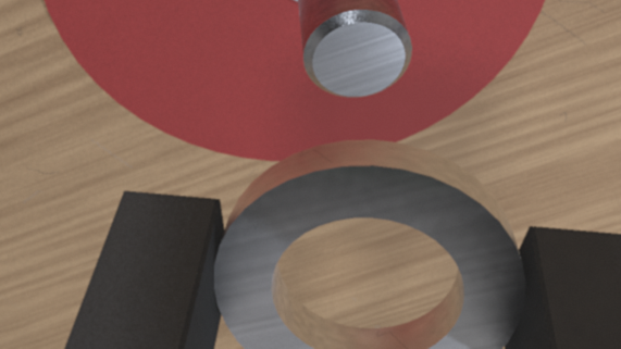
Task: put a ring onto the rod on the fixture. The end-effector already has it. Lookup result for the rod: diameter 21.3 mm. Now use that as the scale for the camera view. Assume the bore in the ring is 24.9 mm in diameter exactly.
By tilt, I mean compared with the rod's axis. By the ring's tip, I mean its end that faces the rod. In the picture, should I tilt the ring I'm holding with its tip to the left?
Yes
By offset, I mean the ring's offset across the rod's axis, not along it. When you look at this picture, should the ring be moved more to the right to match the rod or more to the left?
right
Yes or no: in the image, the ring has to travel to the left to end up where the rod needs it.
No
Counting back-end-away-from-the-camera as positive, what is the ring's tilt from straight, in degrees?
-13.7 degrees
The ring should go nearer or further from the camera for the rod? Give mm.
Nearer, 0.8 mm.
